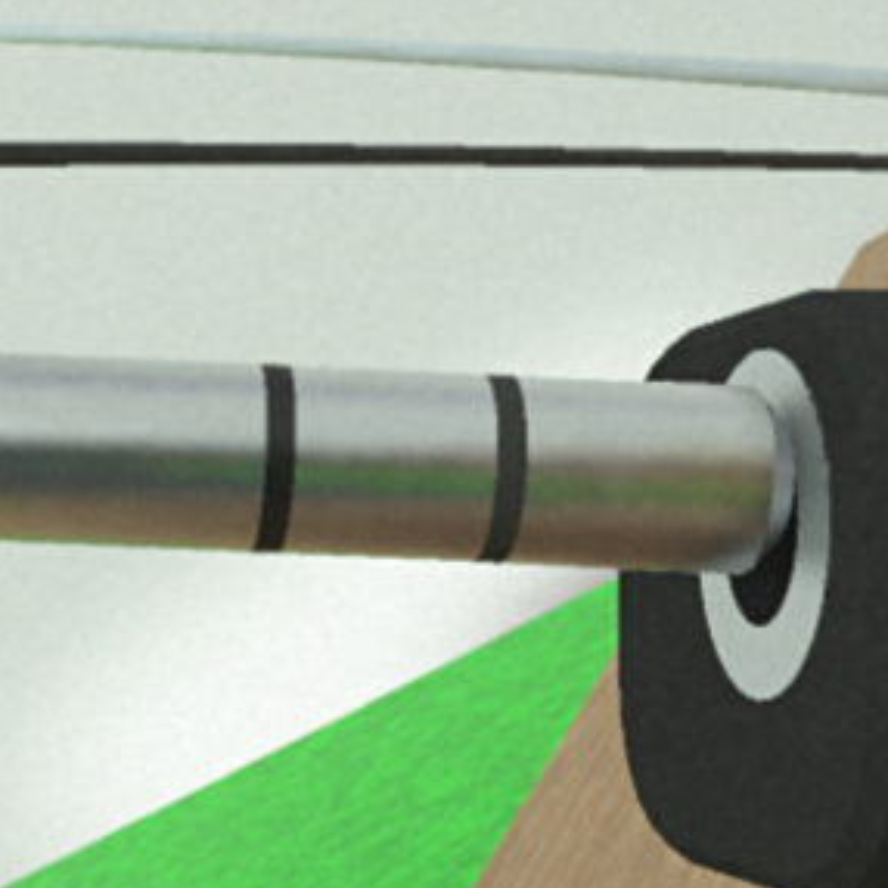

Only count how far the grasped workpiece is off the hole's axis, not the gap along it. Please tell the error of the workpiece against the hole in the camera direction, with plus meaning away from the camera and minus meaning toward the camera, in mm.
-1.6 mm
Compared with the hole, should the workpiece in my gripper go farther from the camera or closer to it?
It should go farther from the camera.
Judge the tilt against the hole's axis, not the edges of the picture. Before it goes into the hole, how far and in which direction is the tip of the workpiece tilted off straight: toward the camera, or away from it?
2° toward the camera
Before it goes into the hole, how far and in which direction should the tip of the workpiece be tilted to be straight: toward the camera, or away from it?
2° away from the camera
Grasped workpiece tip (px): (770, 481)
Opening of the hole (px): (760, 525)
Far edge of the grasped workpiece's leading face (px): (749, 482)
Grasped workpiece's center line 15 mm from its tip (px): (327, 461)
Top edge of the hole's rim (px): (761, 422)
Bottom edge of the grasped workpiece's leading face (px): (767, 547)
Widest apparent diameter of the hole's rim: 204 px
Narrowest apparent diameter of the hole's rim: 76 px
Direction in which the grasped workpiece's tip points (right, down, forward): [1.00, 0.04, 0.02]
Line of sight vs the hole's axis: 69 deg
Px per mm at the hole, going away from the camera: 10.8
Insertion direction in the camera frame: [1.00, 0.00, 0.05]
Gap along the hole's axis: 0.3 mm
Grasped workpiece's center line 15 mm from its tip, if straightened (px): (329, 480)
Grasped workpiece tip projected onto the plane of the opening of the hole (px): (778, 481)
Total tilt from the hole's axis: 3 deg
